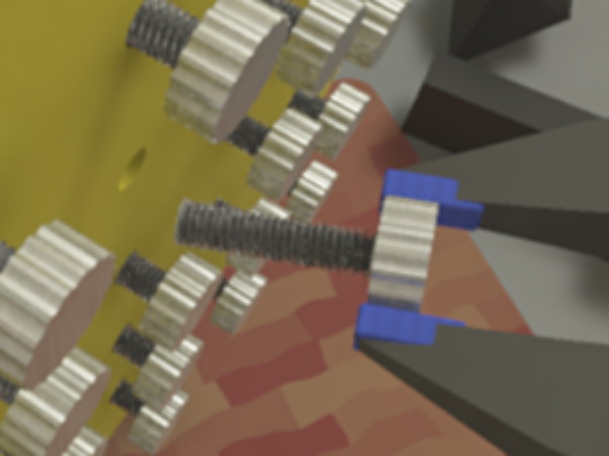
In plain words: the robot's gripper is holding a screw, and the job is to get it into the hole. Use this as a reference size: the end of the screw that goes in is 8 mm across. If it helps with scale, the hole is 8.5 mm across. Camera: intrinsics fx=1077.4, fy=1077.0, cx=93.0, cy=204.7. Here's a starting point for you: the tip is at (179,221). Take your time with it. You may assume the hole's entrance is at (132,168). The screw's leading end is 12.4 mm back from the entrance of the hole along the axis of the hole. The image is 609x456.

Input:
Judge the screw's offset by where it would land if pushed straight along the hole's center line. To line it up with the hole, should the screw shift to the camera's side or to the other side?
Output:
the other side
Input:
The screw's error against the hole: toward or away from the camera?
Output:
Toward
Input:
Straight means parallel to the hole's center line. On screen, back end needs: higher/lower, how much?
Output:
Lower, 21°
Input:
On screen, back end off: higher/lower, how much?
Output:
Higher, 21°
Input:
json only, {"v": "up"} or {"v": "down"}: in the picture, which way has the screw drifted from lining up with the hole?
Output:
{"v": "down"}
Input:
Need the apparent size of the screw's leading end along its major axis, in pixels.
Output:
46 px
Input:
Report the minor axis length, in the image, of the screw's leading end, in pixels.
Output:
10 px
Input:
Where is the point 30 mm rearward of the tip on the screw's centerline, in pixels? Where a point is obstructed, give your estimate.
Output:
(364,253)
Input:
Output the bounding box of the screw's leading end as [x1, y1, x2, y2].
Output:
[173, 199, 186, 244]
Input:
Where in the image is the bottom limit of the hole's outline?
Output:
(120,189)
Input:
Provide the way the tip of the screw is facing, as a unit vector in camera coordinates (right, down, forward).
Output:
[-0.94, -0.16, 0.29]
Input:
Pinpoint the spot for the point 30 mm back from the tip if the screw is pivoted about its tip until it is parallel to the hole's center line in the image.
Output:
(339,318)
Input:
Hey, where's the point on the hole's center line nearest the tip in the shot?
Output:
(194,205)
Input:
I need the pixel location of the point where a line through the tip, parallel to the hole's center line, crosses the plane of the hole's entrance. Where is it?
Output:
(117,184)
